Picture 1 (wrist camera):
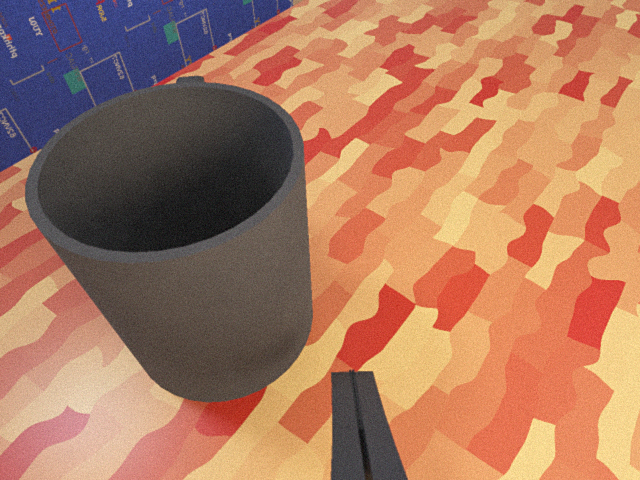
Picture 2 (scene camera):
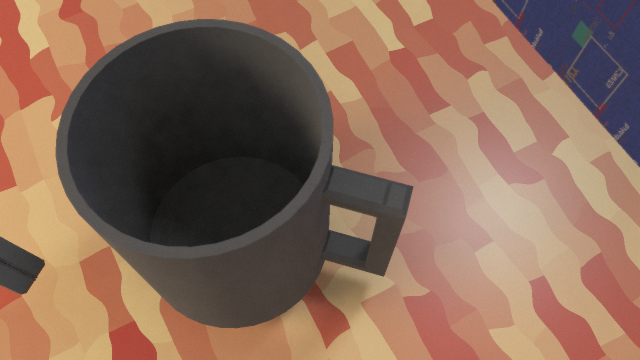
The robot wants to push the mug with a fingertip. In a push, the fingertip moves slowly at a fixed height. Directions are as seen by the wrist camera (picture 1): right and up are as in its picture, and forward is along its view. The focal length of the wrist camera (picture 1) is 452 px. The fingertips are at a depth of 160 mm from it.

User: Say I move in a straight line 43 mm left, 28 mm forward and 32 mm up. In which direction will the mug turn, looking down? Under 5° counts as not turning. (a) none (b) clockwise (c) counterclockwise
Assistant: a

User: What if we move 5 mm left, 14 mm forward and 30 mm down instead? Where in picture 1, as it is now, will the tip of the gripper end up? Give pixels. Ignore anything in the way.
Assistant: (336, 458)

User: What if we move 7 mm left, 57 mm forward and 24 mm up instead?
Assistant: (329, 302)

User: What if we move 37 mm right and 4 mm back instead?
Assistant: (461, 396)

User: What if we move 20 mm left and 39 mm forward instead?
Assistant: (300, 362)

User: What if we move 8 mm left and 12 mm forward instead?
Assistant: (329, 381)

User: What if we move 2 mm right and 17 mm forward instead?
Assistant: (353, 378)

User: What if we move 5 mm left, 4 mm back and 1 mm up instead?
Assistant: (338, 391)

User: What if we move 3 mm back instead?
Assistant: (352, 395)
